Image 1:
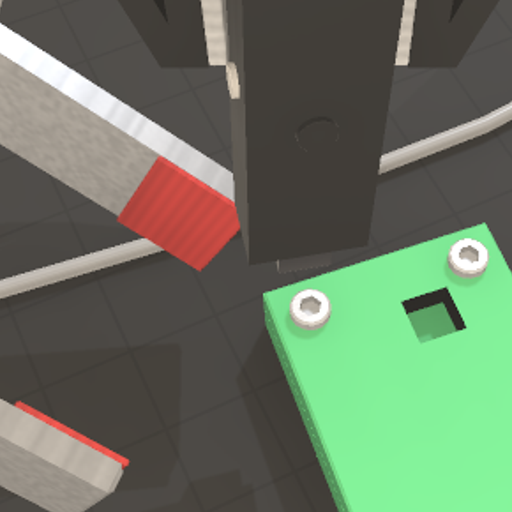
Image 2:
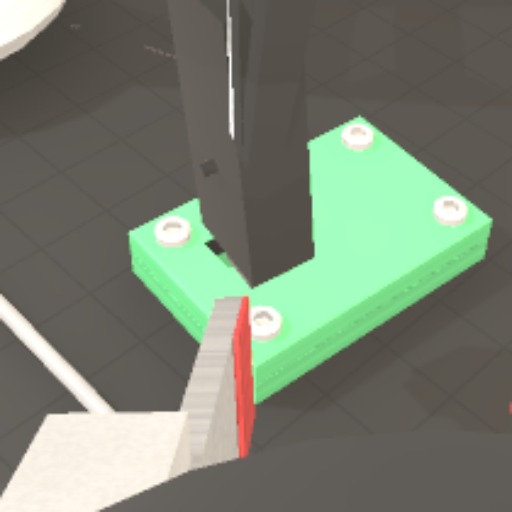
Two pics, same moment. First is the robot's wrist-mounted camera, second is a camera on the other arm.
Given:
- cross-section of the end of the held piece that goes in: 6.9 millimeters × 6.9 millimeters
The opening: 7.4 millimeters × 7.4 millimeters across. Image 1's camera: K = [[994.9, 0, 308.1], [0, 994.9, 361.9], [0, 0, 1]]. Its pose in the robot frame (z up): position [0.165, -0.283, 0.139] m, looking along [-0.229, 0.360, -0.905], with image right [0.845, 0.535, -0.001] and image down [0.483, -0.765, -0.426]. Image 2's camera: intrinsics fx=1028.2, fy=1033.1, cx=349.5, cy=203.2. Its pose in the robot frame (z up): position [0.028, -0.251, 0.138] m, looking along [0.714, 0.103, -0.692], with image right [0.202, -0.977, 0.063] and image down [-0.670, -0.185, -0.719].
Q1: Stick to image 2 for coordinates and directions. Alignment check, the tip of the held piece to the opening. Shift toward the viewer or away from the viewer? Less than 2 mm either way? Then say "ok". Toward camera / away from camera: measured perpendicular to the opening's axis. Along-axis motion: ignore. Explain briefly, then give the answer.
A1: Image 2: leading end at x=259, y=265, opening at x=234, y=246
Image 1: leading end at x=299, y=249, opening at x=433, y=314
Let g be the gap along the axis, d the offset away from image 2's camera, and s the offset to the right in image 2
s ≈ 4.0 mm
In image 2 it looks -3.0 mm out along the axis: 0.69 g + 0.72 d - 0.01 s = -3.0
In image 1 it looks -19.3 mm across the axis (right is positive): 1.0 d - 0.02 s = -19.3
Solving: g = 15.8 mm, d = -19.2 mm
=> Away
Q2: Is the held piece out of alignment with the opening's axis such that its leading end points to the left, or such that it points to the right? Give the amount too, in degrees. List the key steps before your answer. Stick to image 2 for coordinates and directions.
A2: Leading end at x=259, y=265
10 mm back along its center line: x=254, y=216
If it were straight, that would be at x=260, y=217
The difference has a component of 5.4 px to the left
At about 7.17 px/mm, that's 5.4 / 7.17 = 0.8 mm
Its upper end leans asin(0.8 / 10) = 5° that way, so its leading end points to the right
=> 5 degrees right
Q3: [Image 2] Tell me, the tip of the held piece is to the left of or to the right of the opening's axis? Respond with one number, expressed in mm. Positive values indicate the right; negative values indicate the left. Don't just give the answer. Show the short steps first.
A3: Leading end at x=259, y=265, opening at x=234, y=246
Gap along the axis ≈ 15.9 mm
Pushed straight in, it lands at x=259, y=334
Its miss has a component of 24.7 px to the right
Scale that way ≈ 6.14 px/mm
Offset = 24.7 / 6.14 = 4.0 mm
=> 4.0
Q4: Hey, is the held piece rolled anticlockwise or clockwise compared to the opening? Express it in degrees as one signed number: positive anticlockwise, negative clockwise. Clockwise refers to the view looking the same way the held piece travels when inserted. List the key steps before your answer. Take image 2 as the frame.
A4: Across its leading end, its midline runs from x=239, y=275 to x=280, y=256
Matched to the opening, that would run from x=240, y=277 to x=278, y=254
So it's rolled about 7° clockwise
=> -7
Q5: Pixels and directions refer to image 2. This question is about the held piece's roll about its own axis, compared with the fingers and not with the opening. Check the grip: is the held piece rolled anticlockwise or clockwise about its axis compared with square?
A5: Anticlockwise
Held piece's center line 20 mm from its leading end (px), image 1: x=304, y=147
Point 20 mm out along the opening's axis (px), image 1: x=451, y=241
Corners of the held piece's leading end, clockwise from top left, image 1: x=268, y=232, x=318, y=224, x=330, y=266, x=279, y=274
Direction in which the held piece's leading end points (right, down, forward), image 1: [-0.04, 0.49, 0.87]
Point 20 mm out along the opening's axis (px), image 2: x=232, y=157
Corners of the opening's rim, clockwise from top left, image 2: x=203, y=243, x=238, y=224, x=264, y=249, x=229, y=268
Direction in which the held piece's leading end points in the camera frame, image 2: [0.01, 0.73, 0.69]
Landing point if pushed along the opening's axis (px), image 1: x=300, y=306
